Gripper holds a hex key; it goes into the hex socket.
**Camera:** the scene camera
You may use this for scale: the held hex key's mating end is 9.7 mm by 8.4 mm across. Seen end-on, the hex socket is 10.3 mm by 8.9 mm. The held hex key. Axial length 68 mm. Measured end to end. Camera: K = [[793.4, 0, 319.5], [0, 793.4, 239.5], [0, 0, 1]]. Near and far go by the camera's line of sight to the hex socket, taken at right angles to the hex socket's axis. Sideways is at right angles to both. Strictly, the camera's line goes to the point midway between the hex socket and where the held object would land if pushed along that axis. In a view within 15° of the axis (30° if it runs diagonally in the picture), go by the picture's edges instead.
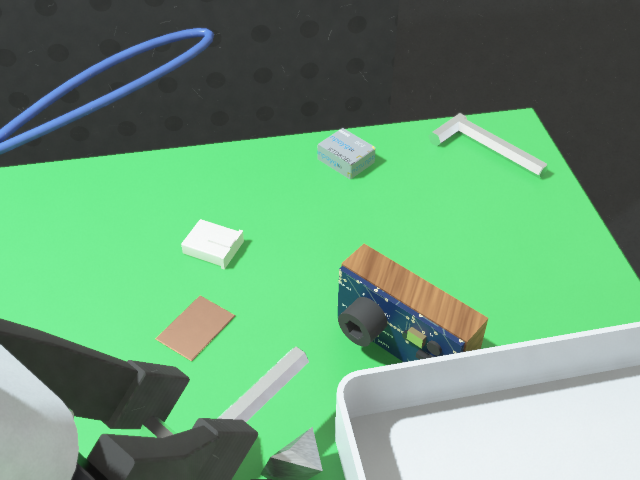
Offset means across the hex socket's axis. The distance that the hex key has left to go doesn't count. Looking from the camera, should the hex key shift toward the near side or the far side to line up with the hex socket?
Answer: Far side

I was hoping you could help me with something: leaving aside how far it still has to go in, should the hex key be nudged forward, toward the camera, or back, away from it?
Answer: back

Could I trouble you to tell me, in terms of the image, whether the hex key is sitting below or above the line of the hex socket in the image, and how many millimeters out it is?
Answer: Above, 8.0 mm

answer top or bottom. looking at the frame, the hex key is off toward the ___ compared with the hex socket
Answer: top
